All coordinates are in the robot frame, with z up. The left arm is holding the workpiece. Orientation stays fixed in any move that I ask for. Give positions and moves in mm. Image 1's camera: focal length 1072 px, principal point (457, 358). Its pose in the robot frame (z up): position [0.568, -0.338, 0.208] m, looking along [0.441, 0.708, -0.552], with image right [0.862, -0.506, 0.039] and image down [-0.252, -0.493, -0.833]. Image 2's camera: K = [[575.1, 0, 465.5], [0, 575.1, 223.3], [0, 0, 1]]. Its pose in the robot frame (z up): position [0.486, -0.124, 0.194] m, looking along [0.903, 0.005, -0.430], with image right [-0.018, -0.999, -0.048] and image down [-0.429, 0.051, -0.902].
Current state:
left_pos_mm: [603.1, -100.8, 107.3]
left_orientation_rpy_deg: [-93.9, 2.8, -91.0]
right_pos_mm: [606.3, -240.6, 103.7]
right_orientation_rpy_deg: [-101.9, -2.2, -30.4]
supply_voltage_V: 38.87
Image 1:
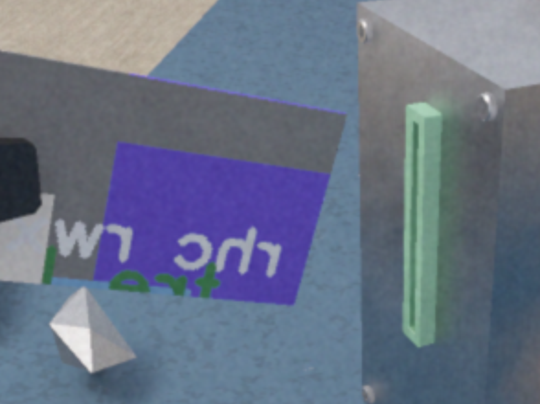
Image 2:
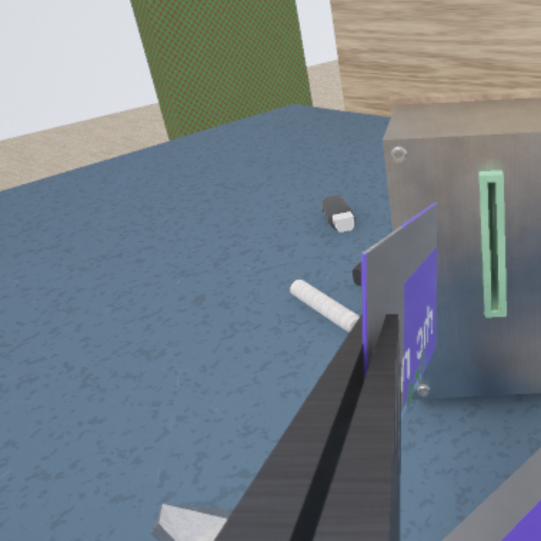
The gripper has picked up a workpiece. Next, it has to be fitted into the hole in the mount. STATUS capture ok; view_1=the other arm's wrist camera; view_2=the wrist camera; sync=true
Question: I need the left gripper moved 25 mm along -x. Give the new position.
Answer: [578.1, -100.8, 107.3]

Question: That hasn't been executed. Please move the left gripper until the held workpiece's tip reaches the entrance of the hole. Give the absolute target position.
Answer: [617.9, -123.1, 108.8]
